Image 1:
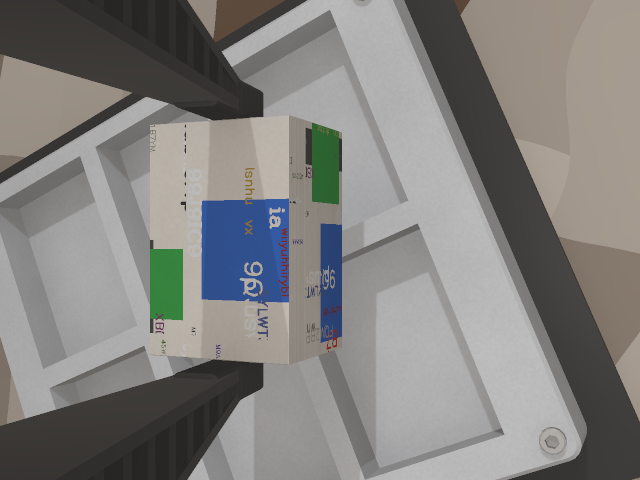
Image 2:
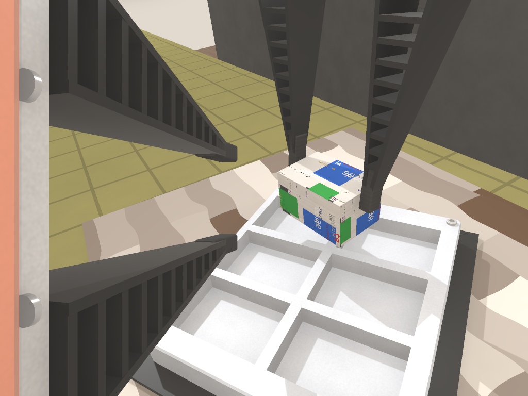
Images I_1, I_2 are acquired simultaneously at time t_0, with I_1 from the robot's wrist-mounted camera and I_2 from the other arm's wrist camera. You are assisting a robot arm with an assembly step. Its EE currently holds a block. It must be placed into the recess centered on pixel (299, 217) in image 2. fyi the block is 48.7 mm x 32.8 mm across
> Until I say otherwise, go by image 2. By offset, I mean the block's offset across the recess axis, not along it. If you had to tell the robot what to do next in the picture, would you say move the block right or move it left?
I'd say move it left.
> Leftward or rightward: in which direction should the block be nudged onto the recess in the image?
Leftward
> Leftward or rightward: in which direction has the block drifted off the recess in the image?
Rightward
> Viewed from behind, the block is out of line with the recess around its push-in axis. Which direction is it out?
Clockwise
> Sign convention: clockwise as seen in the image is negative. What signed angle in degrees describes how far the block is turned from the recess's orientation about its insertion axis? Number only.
-23
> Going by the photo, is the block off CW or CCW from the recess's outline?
It's off 23° CW.
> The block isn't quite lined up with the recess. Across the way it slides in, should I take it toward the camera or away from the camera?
away
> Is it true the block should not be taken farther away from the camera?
No
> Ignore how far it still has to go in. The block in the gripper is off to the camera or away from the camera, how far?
To the camera, 19.6 mm.
